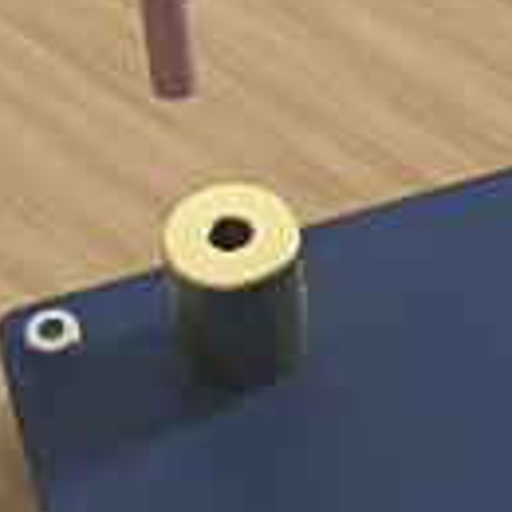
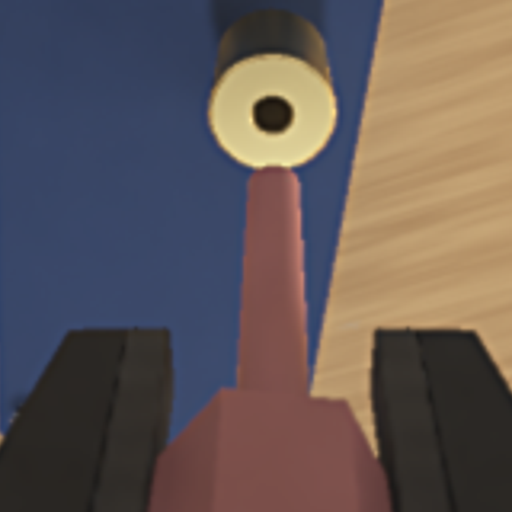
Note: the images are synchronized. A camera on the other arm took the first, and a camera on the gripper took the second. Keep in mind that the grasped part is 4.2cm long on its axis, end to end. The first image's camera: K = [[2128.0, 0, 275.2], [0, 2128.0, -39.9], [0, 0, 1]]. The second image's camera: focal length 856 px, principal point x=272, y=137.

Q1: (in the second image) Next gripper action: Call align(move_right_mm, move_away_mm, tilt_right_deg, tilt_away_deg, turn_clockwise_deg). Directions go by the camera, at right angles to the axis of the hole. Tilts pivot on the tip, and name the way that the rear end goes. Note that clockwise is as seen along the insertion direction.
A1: align(-0.1, 3.5, 0, 0, 0)
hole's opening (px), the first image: x=230, y=232
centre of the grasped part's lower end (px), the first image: x=175, y=89
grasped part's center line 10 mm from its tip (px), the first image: x=163, y=5
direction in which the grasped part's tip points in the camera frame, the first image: [0.07, 0.75, 0.66]
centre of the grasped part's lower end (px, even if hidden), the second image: x=273, y=183
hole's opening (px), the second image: x=272, y=115
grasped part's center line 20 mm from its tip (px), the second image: x=272, y=347
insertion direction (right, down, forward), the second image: [0.00, -0.44, 0.90]
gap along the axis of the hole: 20.6 mm
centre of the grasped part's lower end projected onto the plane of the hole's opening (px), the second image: x=272, y=85
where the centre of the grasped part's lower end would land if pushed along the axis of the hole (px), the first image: x=196, y=245
